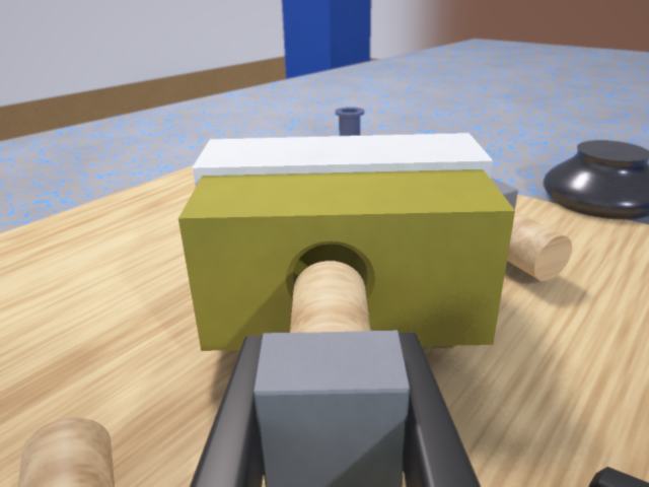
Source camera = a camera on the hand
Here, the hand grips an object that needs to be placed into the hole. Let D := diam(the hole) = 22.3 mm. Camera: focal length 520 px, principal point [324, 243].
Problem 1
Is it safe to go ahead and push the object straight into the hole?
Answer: Yes. It's lined up and straight, so push it straight in.
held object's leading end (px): [329, 292]
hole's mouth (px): [330, 280]
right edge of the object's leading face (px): [365, 291]
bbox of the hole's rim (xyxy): [292, 247, 368, 311]
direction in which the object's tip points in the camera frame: [0.00, -0.47, 0.88]
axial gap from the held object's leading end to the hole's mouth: 0.70 cm
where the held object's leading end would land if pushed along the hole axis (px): [329, 278]
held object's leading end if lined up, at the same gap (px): [330, 293]
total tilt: 0°
